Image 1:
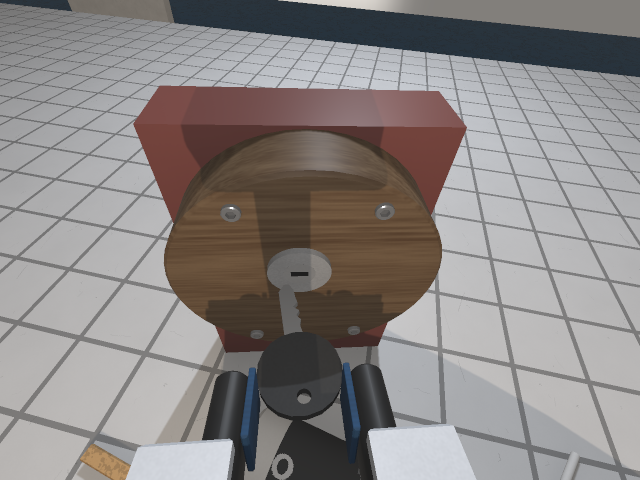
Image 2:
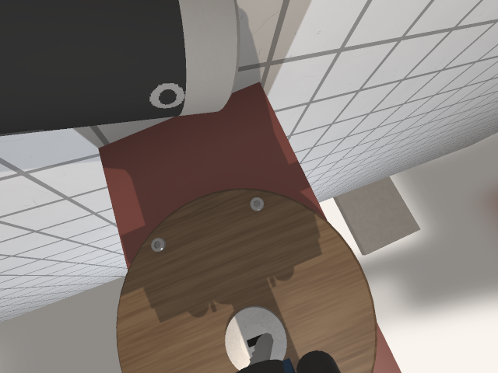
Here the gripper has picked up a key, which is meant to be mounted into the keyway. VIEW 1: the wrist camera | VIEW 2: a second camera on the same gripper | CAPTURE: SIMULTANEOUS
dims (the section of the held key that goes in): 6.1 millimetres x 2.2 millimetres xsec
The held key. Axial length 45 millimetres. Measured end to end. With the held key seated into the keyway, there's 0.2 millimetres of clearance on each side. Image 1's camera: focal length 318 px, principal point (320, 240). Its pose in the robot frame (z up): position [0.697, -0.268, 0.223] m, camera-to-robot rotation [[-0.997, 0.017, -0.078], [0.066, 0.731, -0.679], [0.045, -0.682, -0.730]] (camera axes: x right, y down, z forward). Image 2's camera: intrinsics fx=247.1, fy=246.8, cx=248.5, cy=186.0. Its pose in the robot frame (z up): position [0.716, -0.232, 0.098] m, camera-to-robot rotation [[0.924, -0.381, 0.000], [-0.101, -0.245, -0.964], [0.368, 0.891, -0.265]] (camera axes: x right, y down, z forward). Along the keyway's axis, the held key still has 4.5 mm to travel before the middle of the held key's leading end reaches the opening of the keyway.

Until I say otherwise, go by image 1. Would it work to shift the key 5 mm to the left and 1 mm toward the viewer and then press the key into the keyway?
No. That move goes the wrong way. Tilt the key's back end 7° to the left and 5° away from the viewer, pivoting on its tip. Shift the key 5 mm to the right and 1 mm toward the viewer. Then guide it straight in.
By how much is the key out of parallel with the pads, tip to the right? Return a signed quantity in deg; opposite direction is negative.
-7
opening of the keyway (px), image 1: (299, 274)
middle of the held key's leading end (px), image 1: (286, 286)
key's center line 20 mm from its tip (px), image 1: (293, 334)
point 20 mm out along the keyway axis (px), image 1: (300, 322)
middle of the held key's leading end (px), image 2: (265, 336)
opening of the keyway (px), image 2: (255, 340)
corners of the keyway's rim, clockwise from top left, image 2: (246, 340), (262, 334), (264, 341), (248, 347)
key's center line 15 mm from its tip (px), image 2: (259, 358)
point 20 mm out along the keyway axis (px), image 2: (250, 363)
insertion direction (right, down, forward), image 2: [0.10, 0.24, 0.96]
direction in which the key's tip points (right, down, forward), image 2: [0.19, 0.12, 0.97]
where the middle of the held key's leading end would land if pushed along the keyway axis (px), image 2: (266, 332)
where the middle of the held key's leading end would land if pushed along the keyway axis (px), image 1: (286, 276)
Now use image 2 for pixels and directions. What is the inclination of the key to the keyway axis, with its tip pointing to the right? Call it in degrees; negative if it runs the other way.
4
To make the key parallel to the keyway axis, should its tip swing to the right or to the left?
left
